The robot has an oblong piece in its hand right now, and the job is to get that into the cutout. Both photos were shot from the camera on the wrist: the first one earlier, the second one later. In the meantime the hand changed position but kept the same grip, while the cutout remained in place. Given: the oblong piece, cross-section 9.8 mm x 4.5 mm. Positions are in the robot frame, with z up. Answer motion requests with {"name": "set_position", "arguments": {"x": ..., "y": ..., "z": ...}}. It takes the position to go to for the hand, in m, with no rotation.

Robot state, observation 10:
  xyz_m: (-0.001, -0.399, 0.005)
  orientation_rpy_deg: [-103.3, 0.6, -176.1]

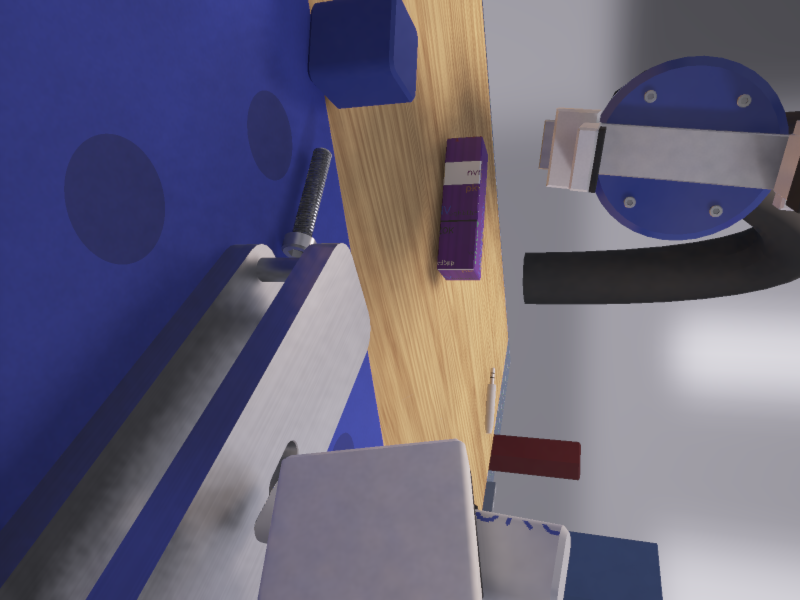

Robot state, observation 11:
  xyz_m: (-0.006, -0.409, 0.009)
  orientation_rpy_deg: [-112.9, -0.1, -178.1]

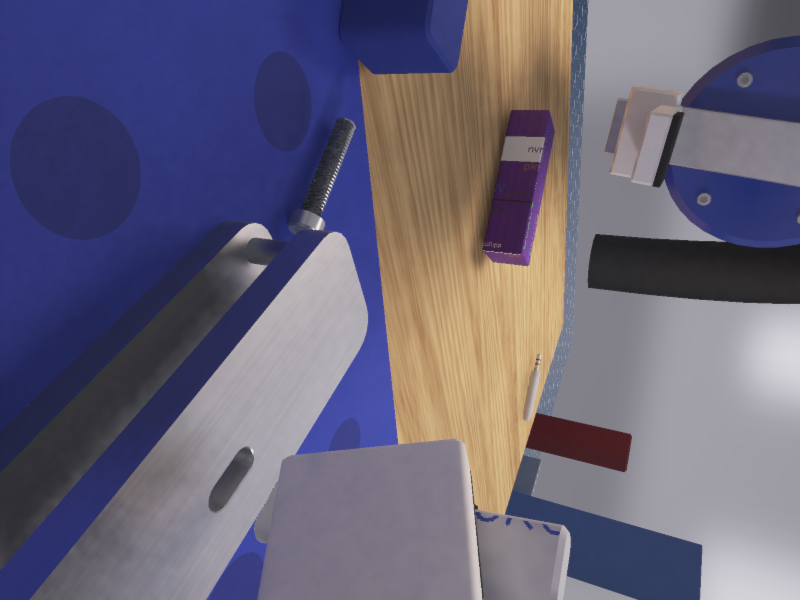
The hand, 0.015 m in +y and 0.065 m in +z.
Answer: {"name": "set_position", "arguments": {"x": -0.006, "y": -0.394, "z": 0.074}}
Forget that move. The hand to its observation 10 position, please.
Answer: {"name": "set_position", "arguments": {"x": -0.001, "y": -0.399, "z": 0.005}}
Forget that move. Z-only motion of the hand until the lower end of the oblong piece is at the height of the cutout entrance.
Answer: {"name": "set_position", "arguments": {"x": -0.006, "y": -0.409, "z": 0.002}}
